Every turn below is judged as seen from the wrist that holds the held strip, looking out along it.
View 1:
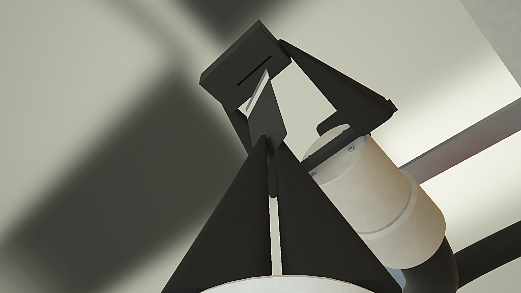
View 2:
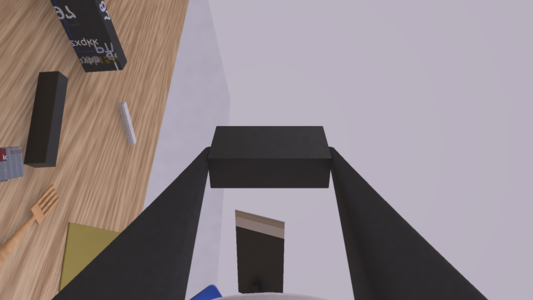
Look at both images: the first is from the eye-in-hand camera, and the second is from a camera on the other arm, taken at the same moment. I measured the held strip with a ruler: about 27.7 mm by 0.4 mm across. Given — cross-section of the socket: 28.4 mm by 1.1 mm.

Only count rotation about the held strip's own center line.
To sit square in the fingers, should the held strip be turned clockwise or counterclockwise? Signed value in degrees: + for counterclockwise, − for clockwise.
+29

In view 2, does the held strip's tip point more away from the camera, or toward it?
toward

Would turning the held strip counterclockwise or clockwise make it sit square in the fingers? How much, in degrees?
counterclockwise, 29°
